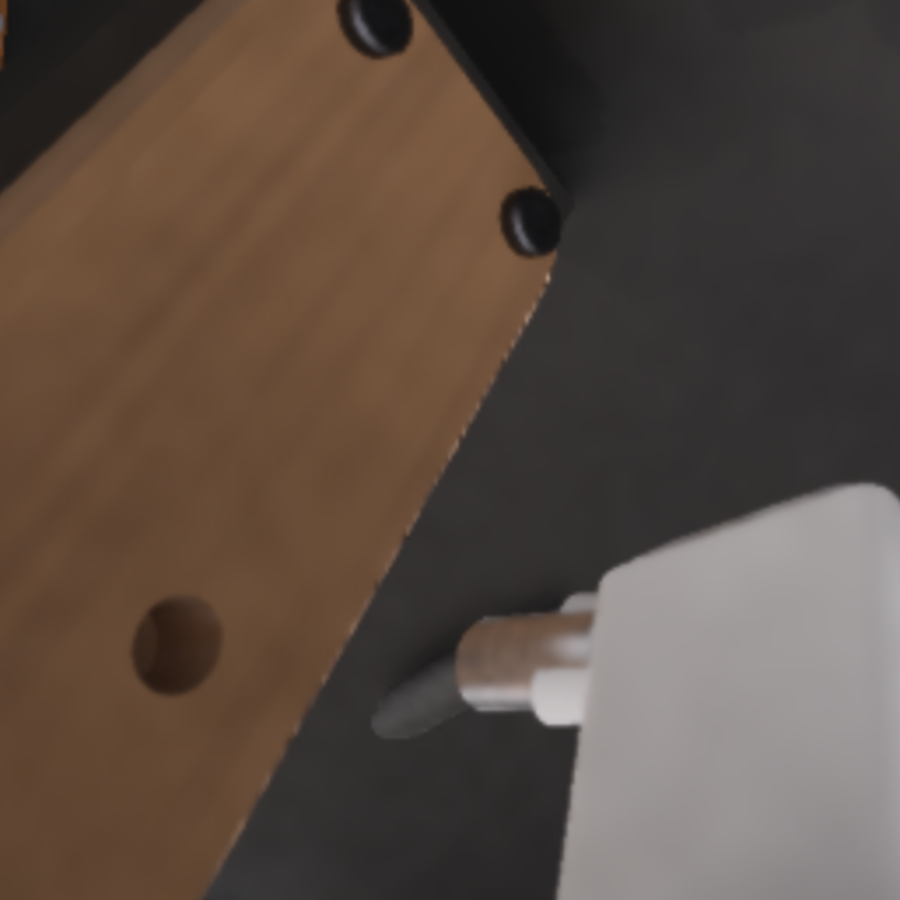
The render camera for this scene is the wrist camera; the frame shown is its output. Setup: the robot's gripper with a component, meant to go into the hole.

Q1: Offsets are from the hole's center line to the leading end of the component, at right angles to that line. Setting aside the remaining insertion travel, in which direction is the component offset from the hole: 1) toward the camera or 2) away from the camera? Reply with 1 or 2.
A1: 2
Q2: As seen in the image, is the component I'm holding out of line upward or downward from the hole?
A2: downward
